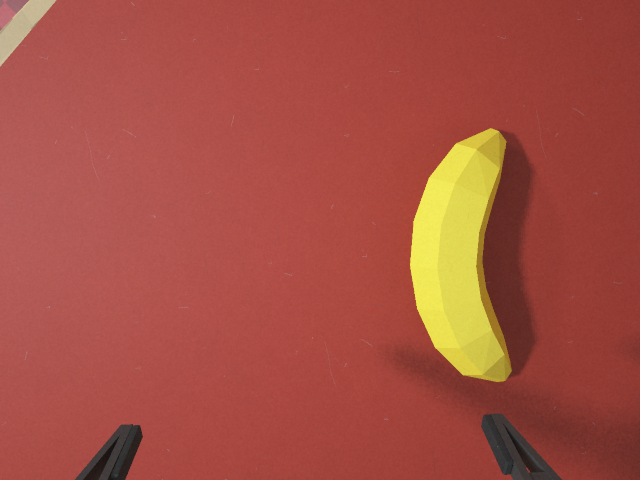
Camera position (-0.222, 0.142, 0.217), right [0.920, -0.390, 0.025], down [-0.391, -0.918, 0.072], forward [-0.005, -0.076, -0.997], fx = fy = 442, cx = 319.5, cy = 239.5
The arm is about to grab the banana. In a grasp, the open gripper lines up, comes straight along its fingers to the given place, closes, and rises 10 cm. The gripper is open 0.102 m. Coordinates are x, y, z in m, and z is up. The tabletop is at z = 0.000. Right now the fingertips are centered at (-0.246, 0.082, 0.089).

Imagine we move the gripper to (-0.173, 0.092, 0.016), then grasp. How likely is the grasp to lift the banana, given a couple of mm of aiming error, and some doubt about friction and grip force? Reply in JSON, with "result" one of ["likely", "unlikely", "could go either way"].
{"result": "could go either way"}

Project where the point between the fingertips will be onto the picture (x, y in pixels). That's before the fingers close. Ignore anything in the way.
(450, 267)

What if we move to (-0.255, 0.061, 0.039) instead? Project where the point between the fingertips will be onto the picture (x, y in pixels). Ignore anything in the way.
(312, 418)

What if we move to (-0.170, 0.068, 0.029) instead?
(484, 319)

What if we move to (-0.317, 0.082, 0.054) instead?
(142, 451)
